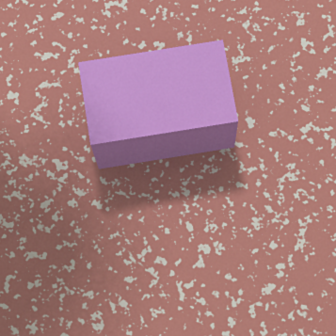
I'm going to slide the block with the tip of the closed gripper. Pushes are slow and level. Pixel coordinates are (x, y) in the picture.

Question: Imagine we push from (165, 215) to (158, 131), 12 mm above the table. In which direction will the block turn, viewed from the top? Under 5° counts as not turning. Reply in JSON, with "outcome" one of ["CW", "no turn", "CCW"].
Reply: {"outcome": "no turn"}
